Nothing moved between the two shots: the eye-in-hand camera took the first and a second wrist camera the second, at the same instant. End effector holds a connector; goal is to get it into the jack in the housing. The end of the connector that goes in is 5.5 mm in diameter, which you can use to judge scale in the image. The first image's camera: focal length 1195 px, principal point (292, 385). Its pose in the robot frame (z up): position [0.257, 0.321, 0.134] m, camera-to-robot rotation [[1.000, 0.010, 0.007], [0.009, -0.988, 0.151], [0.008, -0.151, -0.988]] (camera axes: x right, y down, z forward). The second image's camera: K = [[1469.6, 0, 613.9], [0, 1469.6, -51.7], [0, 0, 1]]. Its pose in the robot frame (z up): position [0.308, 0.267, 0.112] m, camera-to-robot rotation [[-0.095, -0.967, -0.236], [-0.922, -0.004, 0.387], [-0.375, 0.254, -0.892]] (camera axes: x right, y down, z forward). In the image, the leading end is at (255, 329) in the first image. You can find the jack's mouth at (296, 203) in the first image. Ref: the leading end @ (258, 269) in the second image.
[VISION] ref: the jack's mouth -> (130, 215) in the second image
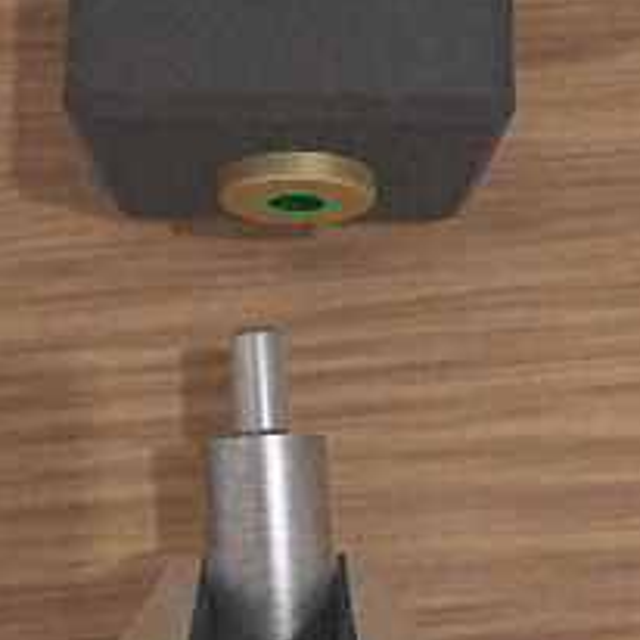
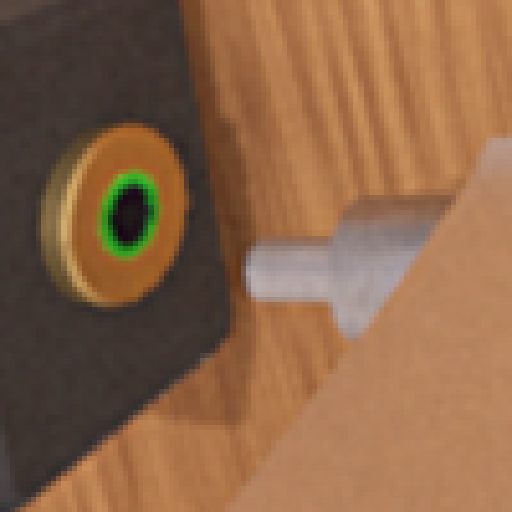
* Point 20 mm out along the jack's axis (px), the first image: (295, 399)
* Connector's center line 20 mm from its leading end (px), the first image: (268, 532)
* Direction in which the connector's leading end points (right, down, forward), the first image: [-0.06, -0.99, 0.11]
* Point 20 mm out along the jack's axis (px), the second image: (320, 232)
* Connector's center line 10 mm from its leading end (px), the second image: (358, 269)
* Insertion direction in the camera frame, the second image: [-0.92, 0.00, 0.39]
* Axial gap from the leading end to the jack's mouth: 13 mm
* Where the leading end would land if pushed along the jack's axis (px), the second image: (137, 256)
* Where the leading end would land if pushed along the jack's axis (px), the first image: (257, 202)

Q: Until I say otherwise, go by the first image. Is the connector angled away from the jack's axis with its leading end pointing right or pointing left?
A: Left

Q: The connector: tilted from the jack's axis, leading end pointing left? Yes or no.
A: Yes

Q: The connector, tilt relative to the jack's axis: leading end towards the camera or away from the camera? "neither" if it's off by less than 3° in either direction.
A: neither

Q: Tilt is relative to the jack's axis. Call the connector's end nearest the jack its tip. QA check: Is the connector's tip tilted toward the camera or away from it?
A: The tip is tilted 2° toward the camera.

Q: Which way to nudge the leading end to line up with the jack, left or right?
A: Right
